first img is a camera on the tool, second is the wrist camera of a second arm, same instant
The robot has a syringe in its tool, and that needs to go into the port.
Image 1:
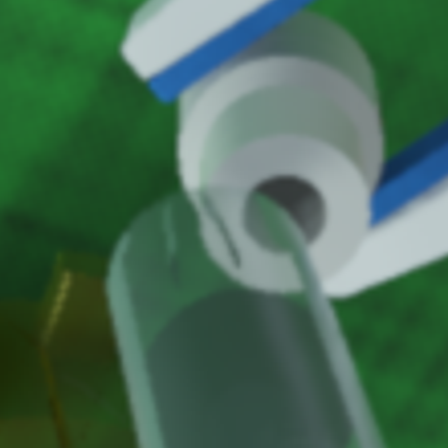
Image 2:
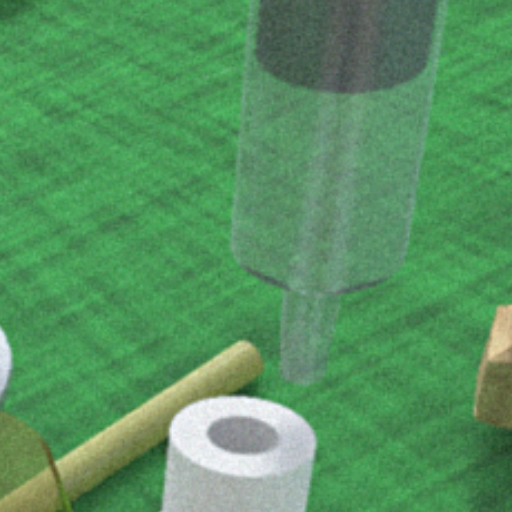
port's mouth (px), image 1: (284, 214)
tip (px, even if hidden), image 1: (190, 215)
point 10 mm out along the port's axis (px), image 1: (288, 272)
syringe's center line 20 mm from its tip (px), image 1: (224, 330)
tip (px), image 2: (302, 371)
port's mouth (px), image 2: (242, 435)
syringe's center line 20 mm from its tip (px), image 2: (328, 153)
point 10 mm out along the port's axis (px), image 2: (256, 327)
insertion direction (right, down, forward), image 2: [0.00, 0.81, 0.59]
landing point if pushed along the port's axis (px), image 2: (296, 407)
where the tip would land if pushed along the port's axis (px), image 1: (191, 196)
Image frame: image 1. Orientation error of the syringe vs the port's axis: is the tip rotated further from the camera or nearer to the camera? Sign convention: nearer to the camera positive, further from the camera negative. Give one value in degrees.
-1
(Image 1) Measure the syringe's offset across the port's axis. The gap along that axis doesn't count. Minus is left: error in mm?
-6.4 mm
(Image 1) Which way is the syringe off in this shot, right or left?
It's off to the left.
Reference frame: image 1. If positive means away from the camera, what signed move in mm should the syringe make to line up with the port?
+1.6 mm
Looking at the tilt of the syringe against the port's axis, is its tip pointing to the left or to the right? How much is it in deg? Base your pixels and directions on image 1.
6° left
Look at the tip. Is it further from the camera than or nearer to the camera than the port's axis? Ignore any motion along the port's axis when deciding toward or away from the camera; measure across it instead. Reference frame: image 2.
further
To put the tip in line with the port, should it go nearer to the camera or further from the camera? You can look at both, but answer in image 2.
nearer
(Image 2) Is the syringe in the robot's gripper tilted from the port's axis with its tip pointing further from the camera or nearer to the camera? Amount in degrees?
6° further
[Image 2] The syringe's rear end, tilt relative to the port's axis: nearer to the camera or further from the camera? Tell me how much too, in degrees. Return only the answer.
6° nearer
